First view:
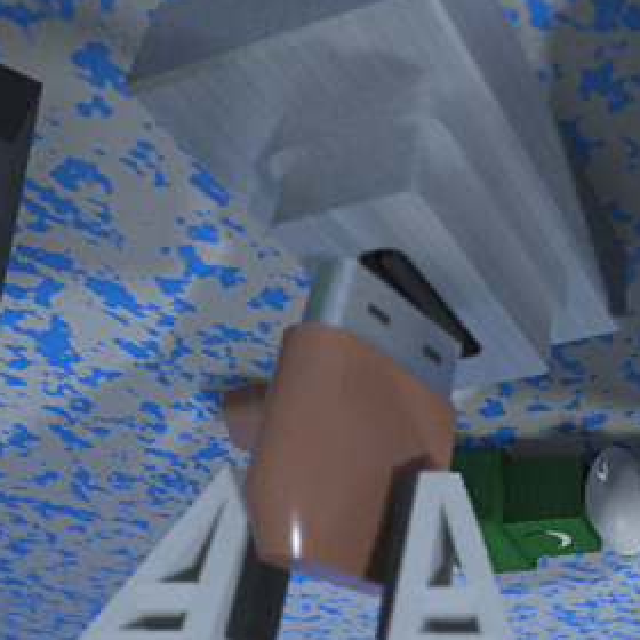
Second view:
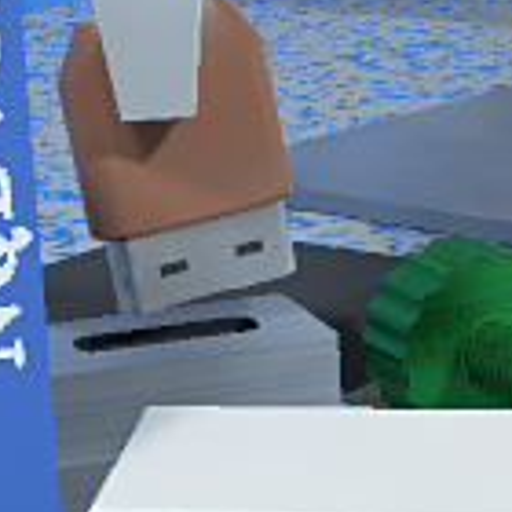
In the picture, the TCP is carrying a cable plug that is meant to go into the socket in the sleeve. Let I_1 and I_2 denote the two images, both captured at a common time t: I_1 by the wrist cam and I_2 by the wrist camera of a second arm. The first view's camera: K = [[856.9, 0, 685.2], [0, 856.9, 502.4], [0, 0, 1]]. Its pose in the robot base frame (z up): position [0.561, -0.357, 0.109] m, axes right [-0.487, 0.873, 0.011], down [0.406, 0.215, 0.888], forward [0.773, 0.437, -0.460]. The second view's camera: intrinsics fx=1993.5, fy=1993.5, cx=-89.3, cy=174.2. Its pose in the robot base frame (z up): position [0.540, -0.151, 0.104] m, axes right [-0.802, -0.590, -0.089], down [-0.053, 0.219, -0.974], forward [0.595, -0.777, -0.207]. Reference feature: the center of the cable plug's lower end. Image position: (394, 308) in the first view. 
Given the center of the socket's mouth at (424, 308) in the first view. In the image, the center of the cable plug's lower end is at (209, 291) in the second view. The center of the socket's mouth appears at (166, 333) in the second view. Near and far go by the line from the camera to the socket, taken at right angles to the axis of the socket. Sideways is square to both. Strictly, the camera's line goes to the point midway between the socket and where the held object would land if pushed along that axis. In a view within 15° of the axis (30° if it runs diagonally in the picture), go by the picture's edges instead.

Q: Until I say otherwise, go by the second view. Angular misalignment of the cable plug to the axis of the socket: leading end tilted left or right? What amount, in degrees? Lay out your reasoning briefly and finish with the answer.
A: Leading end at (209, 291)
10 mm back along its center line: (191, 207)
If it were straight, that would be at (204, 207)
The difference has a component of 12.6 px left
At about 8.76 px/mm, that's 12.6 / 8.76 = 1.4 mm
Its tail end leans asin(1.4 / 10) = 8° that way, so its leading end points right
Answer: 8° right

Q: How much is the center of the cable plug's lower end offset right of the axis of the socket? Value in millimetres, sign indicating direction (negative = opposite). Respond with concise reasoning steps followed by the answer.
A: Leading end at (209, 291), socket at (166, 333)
Gap along the axis ≈ 4.4 mm
Pushed straight in, it lands at (211, 327)
Its miss has a component of 45.7 px right
Scale that way ≈ 8.68 px/mm
Offset = 45.7 / 8.68 = 5.3 mm
Answer: 5.3

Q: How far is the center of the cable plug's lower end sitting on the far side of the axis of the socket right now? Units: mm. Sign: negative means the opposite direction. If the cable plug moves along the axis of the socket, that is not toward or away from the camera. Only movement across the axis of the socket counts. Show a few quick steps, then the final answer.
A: The second view: leading end at (209, 291), socket at (166, 333)
The first view: leading end at (394, 308), socket at (424, 308)
Let g be the gap along the axis, d the offset away from the second view's camera, and s the offset to the right in the second view
s ≈ 5.3 mm
In the second view it looks 4.6 mm out along the axis: 0.96 g + 0.29 d = 4.6
In the first view it looks -3.4 mm across the axis (right is positive): -0.93 d - 0.36 s = -3.4
Solving: g = 4.3 mm, d = 1.6 mm
Answer: 1.6

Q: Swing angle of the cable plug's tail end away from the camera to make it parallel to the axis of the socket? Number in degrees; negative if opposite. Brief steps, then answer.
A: If it were straight, the cable plug would be seen about 74° from end-on
It's seen about 80° from end-on
Its tail end leans 80 - 74 = 6° away from the camera, so its leading end points toward the camera
Answer: -6

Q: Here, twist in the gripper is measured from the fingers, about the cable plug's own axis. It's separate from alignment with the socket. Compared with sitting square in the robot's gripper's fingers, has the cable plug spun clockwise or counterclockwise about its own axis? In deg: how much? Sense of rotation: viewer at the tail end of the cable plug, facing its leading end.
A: 26° counterclockwise

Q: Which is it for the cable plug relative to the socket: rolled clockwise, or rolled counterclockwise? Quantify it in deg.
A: 6° counterclockwise
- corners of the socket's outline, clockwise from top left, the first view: (349, 255), (397, 243), (487, 353), (446, 362)
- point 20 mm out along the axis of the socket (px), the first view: (402, 440)
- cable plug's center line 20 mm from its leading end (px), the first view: (360, 460)
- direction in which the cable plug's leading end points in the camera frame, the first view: [0.08, -0.94, 0.32]
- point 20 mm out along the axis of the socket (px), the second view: (155, 165)
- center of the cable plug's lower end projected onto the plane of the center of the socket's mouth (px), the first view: (399, 280)

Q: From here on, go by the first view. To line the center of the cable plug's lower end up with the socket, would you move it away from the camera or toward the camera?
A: away

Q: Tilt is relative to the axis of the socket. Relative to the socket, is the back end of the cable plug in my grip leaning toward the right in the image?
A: No

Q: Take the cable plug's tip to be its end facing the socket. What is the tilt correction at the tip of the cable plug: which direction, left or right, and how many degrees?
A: Left, 2°
